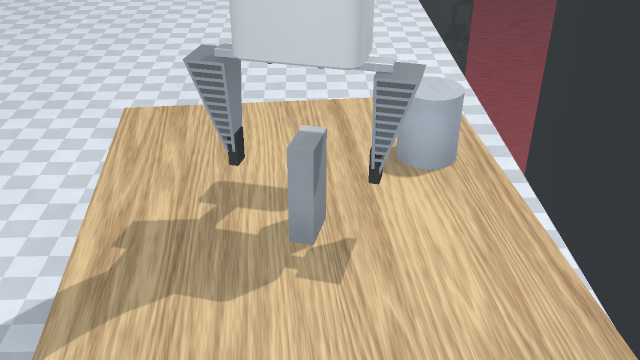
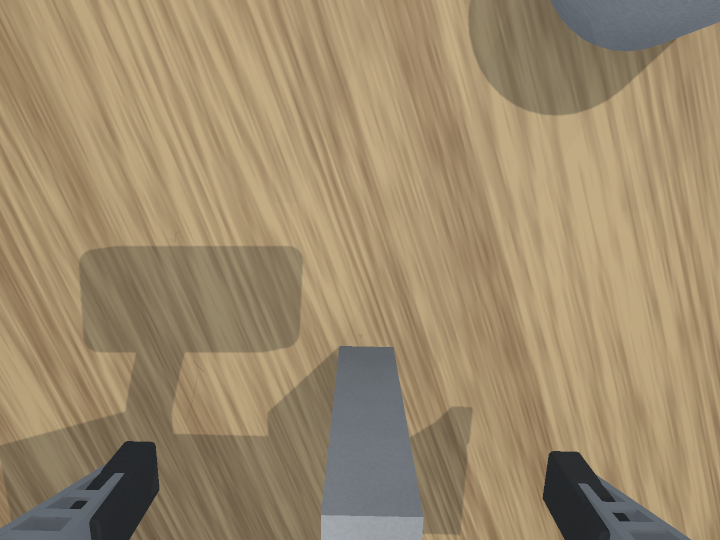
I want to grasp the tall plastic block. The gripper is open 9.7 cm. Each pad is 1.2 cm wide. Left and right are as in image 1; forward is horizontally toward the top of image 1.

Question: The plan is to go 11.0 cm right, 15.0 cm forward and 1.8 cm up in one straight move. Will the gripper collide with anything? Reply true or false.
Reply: true
